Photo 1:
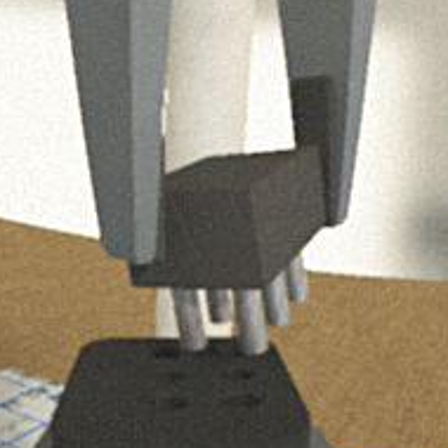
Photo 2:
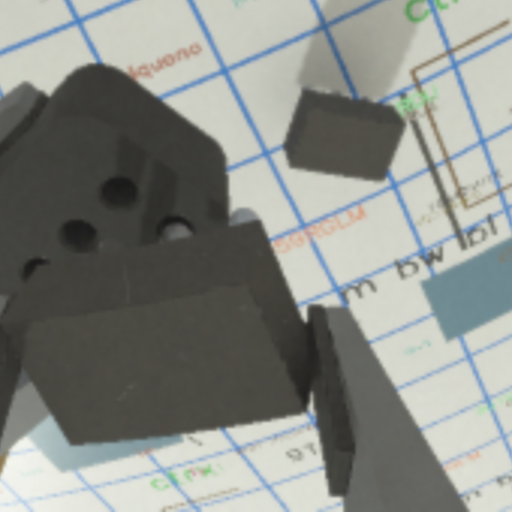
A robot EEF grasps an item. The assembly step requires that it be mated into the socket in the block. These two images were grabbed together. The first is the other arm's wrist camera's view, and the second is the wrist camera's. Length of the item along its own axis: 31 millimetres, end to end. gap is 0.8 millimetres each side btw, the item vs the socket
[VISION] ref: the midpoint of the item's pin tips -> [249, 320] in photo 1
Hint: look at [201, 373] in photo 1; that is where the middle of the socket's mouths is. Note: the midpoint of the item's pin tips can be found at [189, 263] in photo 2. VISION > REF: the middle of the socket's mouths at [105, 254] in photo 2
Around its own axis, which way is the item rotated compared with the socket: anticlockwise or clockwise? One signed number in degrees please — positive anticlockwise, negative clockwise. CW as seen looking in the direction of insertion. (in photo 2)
-29
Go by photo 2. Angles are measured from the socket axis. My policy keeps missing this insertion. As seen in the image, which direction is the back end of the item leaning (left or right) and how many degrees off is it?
Left, 9 degrees
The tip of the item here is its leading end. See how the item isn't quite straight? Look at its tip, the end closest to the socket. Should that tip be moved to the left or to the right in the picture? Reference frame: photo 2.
Left
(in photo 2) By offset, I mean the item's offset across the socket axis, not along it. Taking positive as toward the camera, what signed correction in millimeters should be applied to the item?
-4.3 mm
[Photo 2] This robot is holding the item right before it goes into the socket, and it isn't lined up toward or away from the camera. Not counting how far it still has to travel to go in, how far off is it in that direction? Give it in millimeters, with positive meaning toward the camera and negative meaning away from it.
+4.3 mm
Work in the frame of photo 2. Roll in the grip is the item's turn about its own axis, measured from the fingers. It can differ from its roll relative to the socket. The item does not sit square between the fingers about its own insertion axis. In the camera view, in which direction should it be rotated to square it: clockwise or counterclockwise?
Clockwise
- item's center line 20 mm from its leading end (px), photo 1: [234, 224]
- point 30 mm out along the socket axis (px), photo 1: [199, 212]
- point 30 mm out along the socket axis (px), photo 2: [85, 360]
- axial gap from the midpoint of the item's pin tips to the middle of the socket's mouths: 6.3 mm
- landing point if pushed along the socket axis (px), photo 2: [190, 244]
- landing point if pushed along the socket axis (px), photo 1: [249, 350]
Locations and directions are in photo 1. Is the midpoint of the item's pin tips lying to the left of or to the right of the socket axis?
right
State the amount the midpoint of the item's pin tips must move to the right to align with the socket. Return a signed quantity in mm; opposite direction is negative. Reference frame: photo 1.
-8.9
